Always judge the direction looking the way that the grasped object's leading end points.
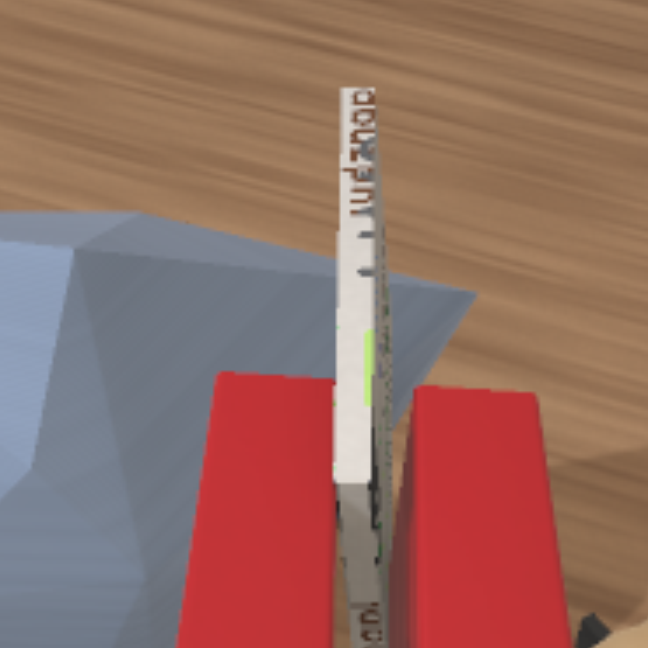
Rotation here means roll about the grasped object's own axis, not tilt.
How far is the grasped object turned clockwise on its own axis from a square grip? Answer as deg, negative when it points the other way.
-7.8

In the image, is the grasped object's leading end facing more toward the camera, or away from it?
away
